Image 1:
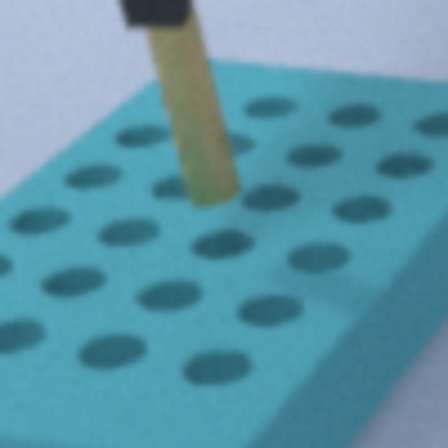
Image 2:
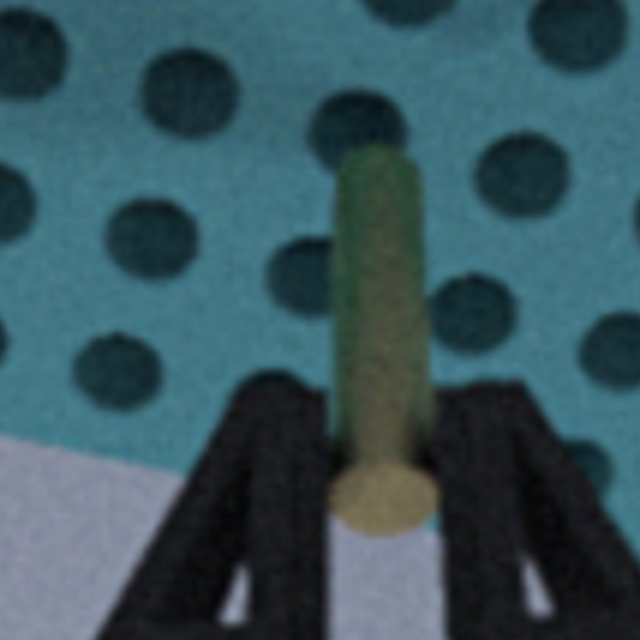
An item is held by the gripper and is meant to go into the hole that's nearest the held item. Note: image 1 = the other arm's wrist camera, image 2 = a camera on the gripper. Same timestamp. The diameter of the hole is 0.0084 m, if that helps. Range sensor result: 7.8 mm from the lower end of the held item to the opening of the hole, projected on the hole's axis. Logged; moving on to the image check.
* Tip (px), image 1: [216, 195]
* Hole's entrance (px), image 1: [223, 243]
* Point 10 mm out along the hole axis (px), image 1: [216, 175]
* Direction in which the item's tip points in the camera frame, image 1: [0.19, 0.94, 0.30]
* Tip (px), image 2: [378, 182]
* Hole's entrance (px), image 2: [358, 136]
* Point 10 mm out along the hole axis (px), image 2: [359, 196]
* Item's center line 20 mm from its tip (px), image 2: [381, 354]
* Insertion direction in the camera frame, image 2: [0.00, -0.61, 0.79]
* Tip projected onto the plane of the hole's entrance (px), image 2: [376, 135]
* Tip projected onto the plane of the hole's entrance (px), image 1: [221, 248]

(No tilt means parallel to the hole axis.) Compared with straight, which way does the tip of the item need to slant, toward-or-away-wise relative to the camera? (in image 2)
Away from the camera

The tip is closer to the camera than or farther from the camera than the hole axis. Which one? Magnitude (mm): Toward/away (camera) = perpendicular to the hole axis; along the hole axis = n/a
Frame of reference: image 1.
1.5 mm closer

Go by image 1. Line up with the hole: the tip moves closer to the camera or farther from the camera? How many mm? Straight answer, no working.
1.5 mm farther
